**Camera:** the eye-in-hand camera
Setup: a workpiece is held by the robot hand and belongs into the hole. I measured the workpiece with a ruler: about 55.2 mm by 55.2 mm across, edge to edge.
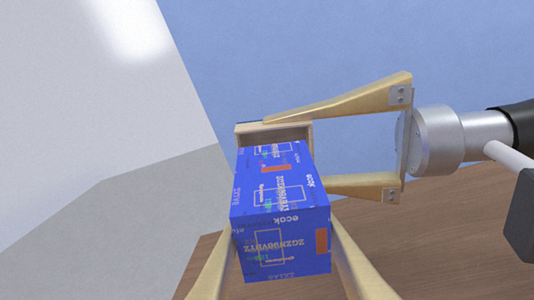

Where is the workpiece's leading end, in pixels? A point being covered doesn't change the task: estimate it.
[274, 172]
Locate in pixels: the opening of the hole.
[277, 162]
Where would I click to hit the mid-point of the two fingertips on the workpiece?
[281, 218]
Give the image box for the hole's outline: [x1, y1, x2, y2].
[238, 127, 311, 193]
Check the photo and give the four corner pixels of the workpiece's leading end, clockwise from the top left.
[238, 148], [304, 139], [307, 193], [248, 201]
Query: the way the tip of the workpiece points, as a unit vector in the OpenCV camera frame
[-0.05, -0.45, 0.89]
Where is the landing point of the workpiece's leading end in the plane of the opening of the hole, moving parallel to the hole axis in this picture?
[274, 165]
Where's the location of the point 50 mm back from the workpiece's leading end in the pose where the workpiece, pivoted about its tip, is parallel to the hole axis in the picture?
[278, 208]
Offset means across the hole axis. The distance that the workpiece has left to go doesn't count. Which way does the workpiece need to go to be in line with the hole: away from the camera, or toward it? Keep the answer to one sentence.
It needs to go toward the camera.
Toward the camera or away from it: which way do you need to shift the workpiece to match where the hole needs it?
Toward
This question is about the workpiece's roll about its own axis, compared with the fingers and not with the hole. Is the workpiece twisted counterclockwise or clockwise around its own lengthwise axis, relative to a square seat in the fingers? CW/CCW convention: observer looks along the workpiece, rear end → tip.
counterclockwise
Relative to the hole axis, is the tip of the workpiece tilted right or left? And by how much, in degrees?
left, 1°
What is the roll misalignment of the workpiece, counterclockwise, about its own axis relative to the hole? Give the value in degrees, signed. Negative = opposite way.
0
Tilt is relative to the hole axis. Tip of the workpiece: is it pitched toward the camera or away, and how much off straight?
Toward, 2°
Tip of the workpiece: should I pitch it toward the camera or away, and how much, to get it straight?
Away, 2°
